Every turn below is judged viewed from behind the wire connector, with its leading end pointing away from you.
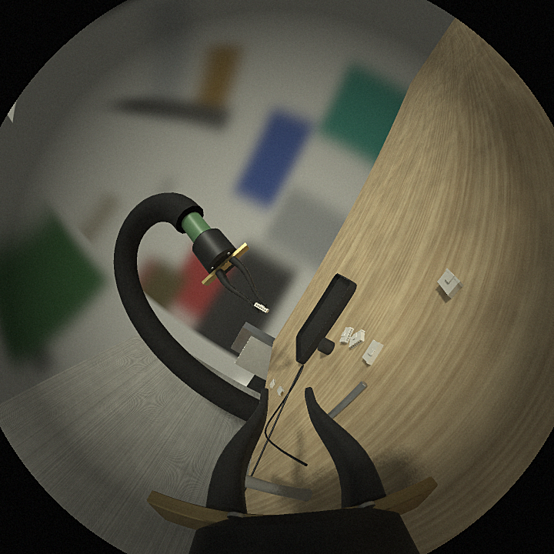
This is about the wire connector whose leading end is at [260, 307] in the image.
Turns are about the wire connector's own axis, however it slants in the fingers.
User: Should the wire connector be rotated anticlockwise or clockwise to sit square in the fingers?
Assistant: Anticlockwise
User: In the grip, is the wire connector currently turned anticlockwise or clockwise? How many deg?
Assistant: Clockwise, 18°
